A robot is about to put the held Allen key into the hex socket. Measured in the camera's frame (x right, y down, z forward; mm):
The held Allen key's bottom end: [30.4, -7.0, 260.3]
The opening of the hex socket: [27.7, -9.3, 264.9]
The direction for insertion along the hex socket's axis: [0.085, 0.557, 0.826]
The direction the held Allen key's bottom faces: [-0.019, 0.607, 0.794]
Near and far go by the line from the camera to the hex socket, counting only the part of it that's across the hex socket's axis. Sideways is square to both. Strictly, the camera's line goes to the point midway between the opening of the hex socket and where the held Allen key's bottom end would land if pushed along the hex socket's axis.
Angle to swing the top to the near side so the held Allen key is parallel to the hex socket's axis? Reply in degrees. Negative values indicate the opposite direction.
4
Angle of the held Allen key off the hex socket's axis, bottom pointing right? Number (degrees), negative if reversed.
-6
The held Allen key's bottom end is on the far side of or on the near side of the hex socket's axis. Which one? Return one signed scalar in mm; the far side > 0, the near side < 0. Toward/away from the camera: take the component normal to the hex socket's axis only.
-4.2
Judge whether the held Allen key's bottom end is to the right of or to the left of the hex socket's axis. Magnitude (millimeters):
3.3 mm right
